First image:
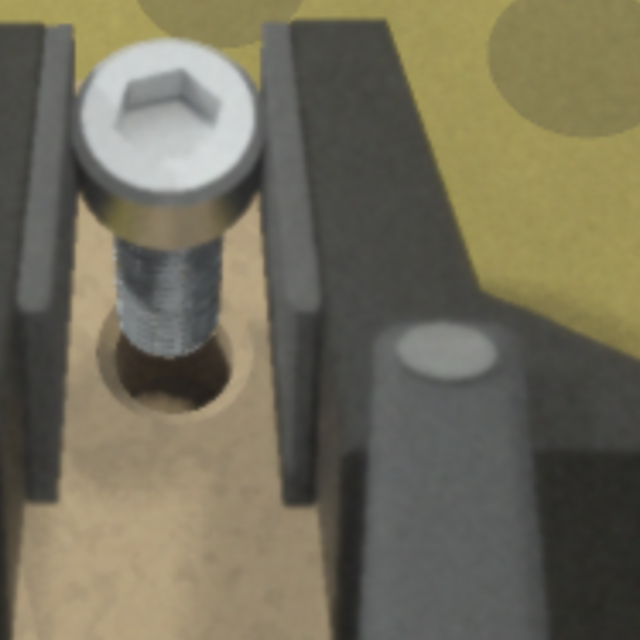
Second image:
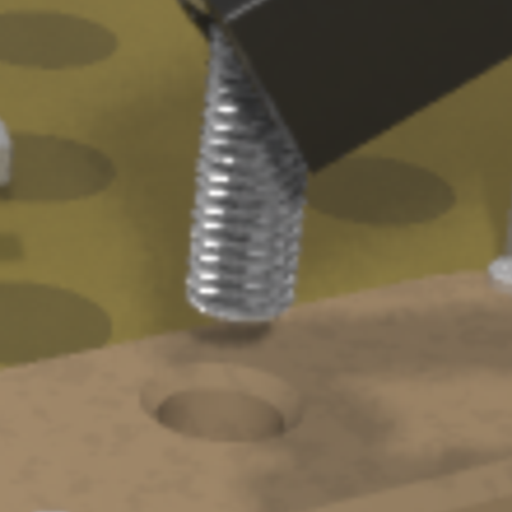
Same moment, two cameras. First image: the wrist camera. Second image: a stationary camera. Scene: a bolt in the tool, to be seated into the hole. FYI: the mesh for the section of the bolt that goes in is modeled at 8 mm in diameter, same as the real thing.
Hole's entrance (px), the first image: (174, 351)
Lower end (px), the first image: (168, 311)
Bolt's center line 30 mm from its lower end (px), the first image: (167, 117)
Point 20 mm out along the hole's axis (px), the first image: (174, 240)
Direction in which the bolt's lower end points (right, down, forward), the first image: [0.10, 0.47, 0.88]
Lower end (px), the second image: (239, 300)
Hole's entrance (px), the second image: (222, 401)
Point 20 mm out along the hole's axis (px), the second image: (247, 154)
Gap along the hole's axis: 9 mm
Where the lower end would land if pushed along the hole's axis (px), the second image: (229, 404)
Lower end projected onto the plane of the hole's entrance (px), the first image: (168, 355)
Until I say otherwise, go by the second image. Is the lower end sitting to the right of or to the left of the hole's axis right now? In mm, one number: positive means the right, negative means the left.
1
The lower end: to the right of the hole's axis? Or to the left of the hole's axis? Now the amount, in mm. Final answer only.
Right, 1 mm
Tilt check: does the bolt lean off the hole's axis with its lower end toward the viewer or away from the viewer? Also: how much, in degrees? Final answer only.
0.0 deg
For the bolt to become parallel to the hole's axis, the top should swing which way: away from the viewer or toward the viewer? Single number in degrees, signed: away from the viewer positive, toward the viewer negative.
0.0
